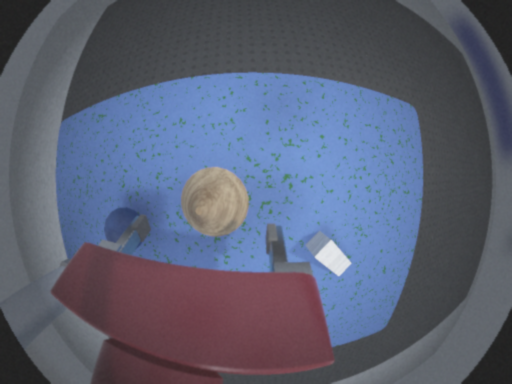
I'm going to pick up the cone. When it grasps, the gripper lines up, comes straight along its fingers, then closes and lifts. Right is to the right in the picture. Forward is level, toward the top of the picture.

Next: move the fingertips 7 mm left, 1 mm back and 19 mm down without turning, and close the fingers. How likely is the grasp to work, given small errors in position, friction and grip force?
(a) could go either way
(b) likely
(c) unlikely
c

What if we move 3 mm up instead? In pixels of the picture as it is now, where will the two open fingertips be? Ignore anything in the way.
(146, 223) and (266, 232)

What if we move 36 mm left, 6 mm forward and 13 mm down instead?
(125, 210) and (217, 218)
